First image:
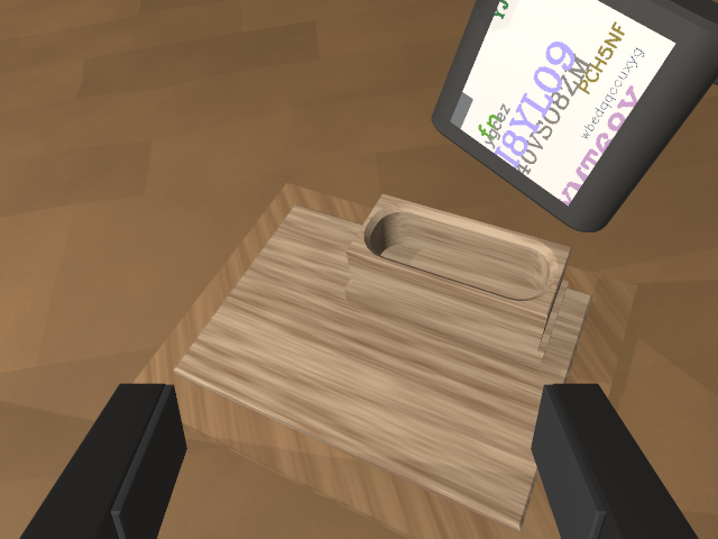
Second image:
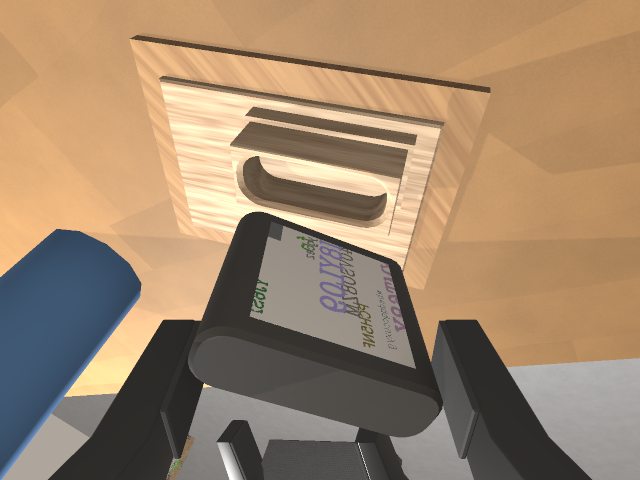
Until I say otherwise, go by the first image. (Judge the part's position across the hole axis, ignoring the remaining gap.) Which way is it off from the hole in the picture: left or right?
Right
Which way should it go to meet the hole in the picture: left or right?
Left
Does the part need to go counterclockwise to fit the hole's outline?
Yes
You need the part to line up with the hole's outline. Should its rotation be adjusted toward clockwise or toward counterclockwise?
It should be adjusted toward counterclockwise.
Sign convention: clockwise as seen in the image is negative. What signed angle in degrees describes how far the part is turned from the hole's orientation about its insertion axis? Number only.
-19
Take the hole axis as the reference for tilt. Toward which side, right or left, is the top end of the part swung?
right
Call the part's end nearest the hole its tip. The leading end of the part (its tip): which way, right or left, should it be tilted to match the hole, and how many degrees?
Right, 18°
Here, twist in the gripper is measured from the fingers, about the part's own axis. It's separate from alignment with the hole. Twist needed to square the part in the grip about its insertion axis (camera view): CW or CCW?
CCW
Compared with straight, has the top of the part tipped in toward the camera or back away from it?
It has tipped 10 degrees back away from the camera.
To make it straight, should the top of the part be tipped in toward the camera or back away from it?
It should be tipped 10 degrees in toward the camera.
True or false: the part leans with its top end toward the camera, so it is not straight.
False
